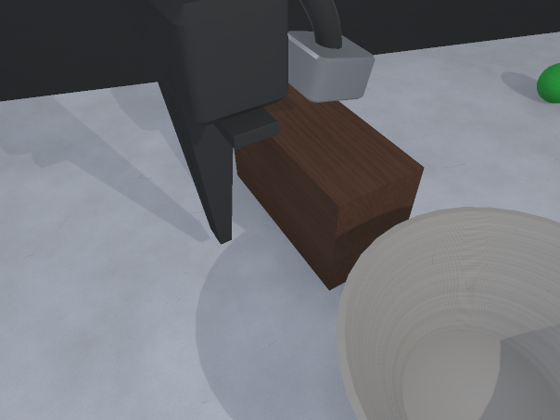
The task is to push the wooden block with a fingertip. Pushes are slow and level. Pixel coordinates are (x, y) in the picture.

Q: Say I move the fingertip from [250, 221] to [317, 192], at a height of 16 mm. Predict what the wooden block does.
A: It slides along with almost no turn.
